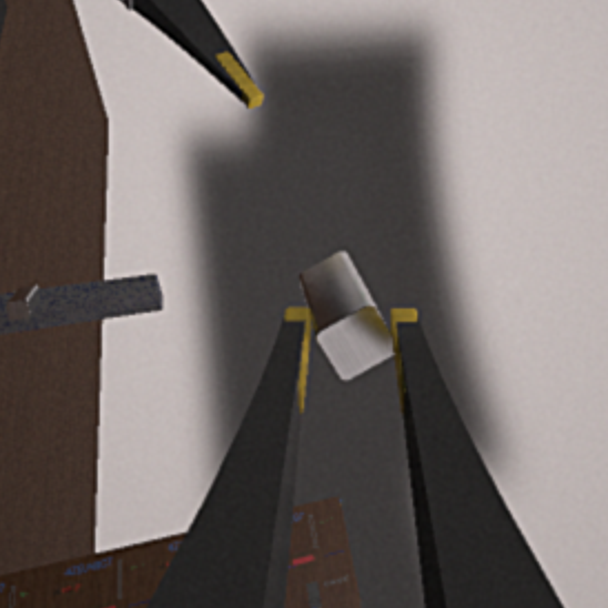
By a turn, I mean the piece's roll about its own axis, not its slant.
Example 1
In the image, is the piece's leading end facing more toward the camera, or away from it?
Away
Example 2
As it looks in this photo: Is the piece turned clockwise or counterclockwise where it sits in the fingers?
Counterclockwise
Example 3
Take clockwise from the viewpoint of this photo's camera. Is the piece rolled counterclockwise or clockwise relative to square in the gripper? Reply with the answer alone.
Counterclockwise
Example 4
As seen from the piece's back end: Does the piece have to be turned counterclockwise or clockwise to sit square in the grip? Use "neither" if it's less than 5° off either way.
Clockwise
